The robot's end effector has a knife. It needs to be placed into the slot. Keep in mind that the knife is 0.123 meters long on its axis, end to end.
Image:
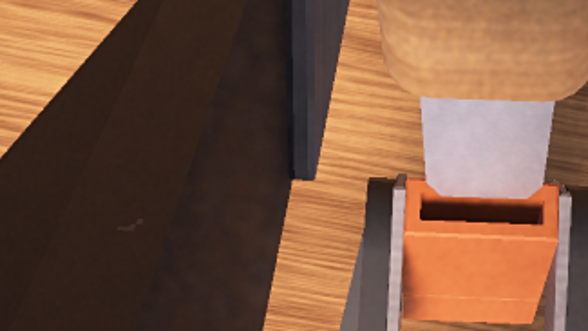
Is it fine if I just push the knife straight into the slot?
Yes. It's lined up and straight, so guide it straight in.
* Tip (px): (484, 194)
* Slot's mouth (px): (482, 208)
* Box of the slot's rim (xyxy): [419, 192, 544, 225]
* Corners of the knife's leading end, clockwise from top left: (441, 189), (526, 192), (526, 199), (441, 196)
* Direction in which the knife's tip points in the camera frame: [-0.03, 0.44, 0.90]
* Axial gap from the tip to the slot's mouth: 8.9 mm
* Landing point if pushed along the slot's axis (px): (481, 212)
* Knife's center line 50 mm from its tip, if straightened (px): (504, 65)
